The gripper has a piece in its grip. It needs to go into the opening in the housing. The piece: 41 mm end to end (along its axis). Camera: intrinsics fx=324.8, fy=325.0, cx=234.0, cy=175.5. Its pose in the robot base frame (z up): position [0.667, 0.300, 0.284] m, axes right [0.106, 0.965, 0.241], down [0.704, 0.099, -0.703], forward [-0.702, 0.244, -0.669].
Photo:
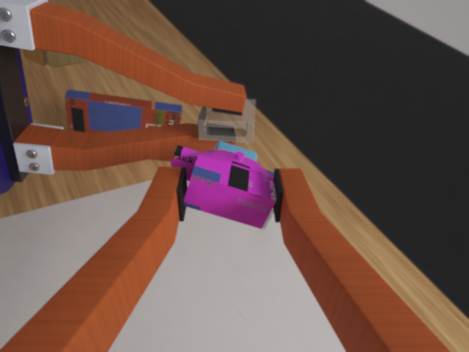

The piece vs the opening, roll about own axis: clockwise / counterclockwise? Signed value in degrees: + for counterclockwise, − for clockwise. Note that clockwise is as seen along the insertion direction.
-16.7
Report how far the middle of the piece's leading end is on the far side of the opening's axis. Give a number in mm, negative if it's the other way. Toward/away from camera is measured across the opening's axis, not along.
1.3
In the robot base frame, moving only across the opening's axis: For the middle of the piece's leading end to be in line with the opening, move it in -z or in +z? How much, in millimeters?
+z, 0.6 mm
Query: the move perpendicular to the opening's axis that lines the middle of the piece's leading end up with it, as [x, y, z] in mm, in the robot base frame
[-1.5, -6.8, 0.6]
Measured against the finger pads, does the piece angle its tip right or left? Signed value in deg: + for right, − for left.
5.0
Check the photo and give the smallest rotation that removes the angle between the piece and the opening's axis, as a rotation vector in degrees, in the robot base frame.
[0, 2, 1]
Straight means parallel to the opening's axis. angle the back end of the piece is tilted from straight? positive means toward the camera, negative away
+2.4°
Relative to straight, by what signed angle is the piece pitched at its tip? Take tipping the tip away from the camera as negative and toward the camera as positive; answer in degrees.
-2.4°
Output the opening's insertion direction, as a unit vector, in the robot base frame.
[-0.97, 0.21, -0.09]
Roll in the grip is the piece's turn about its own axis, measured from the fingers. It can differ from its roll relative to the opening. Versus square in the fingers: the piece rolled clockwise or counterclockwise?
clockwise
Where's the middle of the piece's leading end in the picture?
(236, 149)
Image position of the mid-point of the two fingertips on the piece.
(230, 183)
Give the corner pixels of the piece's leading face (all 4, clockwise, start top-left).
(218, 140), (256, 152), (254, 158), (216, 146)
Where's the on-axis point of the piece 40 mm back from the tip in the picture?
(228, 202)
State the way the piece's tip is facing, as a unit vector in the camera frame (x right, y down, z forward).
[0.08, -0.57, 0.82]
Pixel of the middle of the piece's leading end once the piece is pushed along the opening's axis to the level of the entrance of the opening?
(238, 136)
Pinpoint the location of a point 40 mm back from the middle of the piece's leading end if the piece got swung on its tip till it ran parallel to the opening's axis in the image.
(229, 205)
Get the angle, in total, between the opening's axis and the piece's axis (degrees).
2.5°
